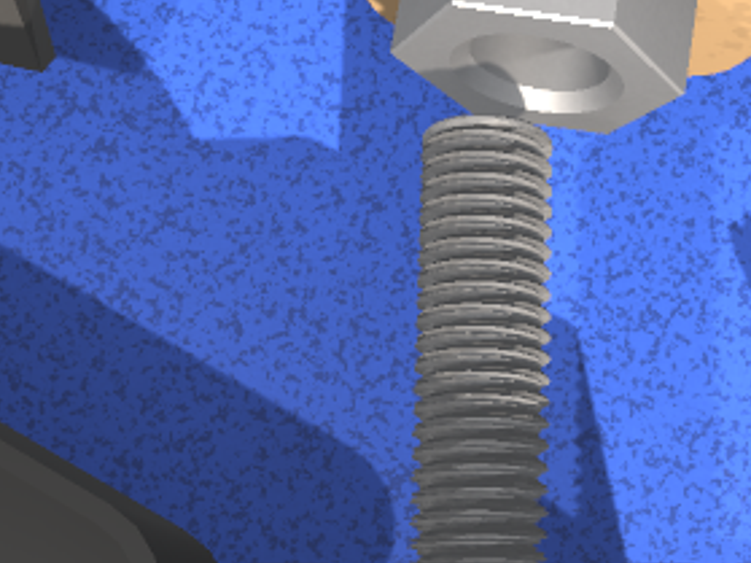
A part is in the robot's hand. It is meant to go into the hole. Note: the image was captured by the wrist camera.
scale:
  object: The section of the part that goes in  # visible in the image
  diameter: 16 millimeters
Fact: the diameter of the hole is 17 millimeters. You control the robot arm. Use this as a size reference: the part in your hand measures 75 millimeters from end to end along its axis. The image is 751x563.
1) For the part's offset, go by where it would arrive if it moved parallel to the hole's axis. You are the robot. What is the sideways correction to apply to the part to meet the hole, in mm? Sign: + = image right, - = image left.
+5 mm

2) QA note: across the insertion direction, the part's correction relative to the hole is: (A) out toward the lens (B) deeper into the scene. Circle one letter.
A

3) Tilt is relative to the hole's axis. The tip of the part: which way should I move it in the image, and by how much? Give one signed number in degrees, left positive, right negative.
-8°

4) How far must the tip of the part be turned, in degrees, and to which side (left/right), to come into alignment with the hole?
8 degrees, right

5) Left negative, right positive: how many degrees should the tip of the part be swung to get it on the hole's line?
8°
